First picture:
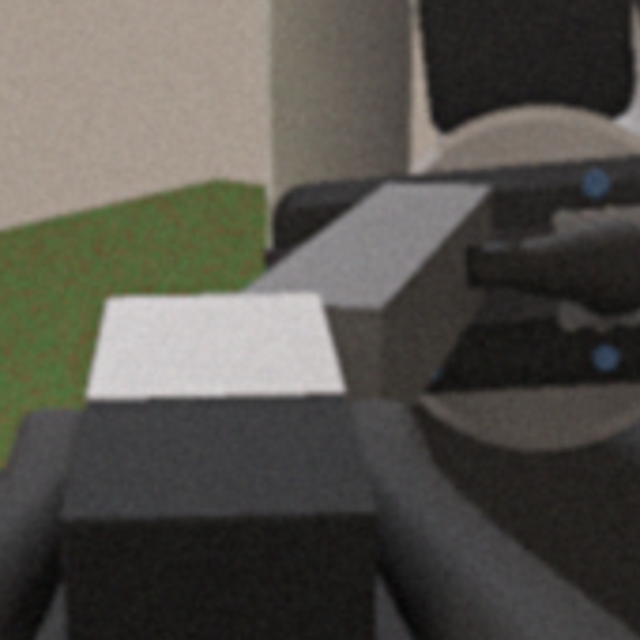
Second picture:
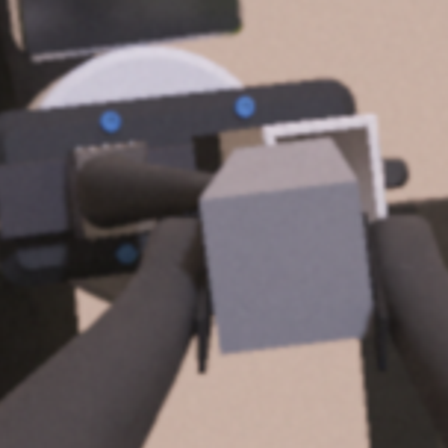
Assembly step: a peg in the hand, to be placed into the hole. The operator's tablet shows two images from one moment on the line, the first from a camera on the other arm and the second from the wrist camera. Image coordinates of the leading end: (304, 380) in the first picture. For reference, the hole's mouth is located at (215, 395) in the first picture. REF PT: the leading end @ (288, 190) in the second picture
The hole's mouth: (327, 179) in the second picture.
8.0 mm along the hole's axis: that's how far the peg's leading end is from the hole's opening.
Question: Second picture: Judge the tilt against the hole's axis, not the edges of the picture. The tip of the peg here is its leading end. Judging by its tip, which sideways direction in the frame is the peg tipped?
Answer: Right
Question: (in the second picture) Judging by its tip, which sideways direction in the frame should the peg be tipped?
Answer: Left
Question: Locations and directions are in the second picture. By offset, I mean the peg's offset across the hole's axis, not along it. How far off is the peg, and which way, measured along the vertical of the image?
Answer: 1.8 mm toward the bottom
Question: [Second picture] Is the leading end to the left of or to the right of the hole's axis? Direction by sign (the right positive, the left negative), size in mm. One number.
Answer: -8.6
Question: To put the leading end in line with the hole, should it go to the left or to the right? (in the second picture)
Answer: right
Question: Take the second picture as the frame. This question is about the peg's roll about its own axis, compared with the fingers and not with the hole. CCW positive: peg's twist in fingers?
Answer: +6°
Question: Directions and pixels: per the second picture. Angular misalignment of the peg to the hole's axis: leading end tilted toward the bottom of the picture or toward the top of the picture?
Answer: up
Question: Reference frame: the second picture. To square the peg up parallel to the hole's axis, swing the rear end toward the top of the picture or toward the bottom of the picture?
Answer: up
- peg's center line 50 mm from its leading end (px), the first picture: (386, 292)
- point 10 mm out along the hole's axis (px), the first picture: (215, 369)
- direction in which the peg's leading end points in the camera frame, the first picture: [-0.25, 0.23, -0.94]
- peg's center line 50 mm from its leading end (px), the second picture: (288, 221)
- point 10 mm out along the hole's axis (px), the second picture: (344, 179)
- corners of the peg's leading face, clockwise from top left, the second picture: (235, 149), (330, 137), (341, 232), (246, 243)
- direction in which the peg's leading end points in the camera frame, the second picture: [0.00, -0.10, 1.00]
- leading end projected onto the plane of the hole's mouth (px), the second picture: (276, 190)
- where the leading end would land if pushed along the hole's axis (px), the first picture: (308, 401)
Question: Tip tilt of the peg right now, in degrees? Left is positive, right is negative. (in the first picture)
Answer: +14°
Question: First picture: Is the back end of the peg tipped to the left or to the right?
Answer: right
